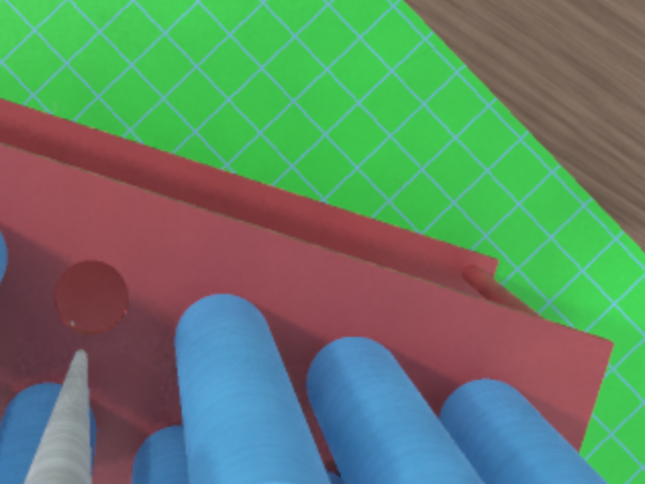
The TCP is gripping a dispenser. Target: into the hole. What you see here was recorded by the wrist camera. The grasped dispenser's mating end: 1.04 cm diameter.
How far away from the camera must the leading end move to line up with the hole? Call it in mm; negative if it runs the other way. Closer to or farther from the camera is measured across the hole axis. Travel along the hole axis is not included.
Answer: -1.6

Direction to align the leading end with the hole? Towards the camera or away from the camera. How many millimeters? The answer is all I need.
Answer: Towards, 1.6 mm

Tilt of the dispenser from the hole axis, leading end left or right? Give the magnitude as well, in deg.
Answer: Right, 0.2 deg
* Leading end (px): (80, 356)
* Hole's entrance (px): (91, 297)
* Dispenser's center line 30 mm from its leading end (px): (64, 449)
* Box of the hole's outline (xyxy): [54, 260, 128, 334]
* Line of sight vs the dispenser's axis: 22.6 deg
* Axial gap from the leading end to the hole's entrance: 24.2 mm
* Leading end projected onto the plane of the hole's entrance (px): (89, 305)
